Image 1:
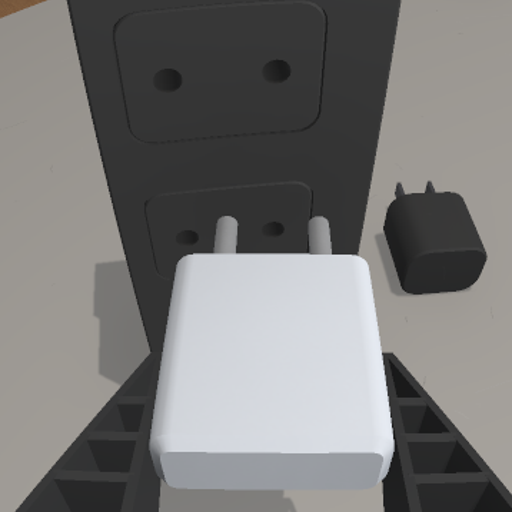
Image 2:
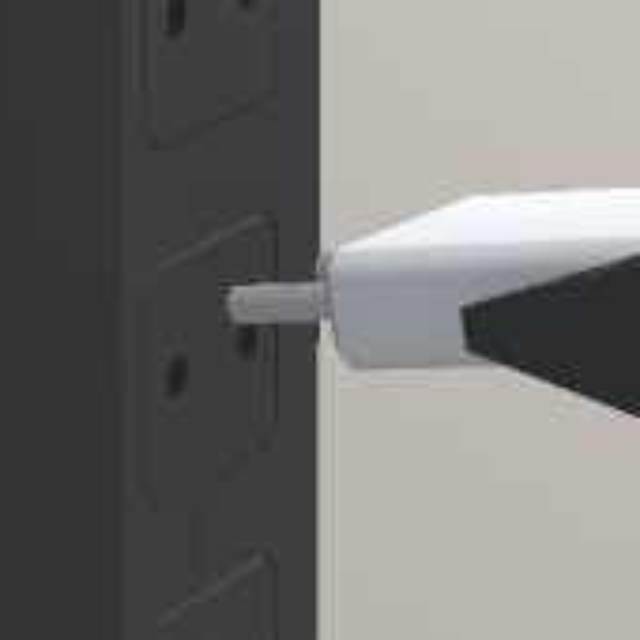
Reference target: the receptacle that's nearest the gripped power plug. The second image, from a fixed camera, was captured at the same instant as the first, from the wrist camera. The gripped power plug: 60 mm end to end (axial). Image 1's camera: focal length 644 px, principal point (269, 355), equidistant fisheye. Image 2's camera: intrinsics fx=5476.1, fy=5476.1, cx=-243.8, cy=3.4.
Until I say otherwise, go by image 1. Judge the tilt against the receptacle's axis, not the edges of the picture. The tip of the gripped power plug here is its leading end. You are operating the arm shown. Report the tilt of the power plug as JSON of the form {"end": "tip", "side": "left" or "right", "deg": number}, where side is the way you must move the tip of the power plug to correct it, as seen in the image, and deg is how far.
{"end": "tip", "side": "left", "deg": 7.0}

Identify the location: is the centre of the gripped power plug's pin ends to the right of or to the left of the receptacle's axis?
Right

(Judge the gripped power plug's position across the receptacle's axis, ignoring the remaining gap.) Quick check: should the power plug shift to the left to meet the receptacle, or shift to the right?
It should shift to the left.

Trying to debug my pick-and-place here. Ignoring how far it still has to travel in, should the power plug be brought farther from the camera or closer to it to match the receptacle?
Farther

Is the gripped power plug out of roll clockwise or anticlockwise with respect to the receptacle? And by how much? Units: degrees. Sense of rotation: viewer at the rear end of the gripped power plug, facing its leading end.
0.0°

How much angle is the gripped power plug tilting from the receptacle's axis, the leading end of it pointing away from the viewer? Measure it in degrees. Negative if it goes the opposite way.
+10.7
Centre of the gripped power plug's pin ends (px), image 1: (272, 222)
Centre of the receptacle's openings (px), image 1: (230, 233)
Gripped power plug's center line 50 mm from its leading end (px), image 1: (271, 418)
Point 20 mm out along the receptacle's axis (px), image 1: (239, 306)
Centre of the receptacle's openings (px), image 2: (213, 358)
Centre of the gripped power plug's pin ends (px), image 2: (279, 287)
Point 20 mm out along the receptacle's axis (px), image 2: (373, 378)
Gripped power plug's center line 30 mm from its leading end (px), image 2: (502, 278)
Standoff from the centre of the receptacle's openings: 0.0043 m
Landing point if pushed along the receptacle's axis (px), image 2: (245, 283)
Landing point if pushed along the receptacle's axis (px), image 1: (270, 208)
